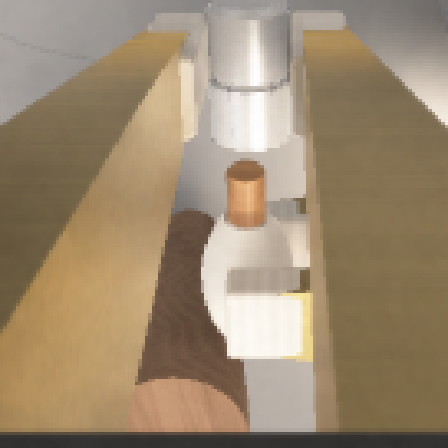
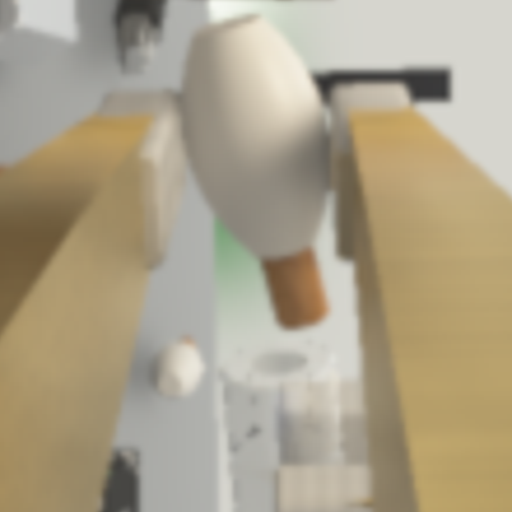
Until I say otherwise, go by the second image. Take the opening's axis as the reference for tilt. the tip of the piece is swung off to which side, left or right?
right
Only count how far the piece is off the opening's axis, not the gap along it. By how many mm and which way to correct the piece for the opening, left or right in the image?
3.5 mm left
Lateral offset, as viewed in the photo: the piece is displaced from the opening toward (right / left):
Right
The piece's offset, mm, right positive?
3.5 mm
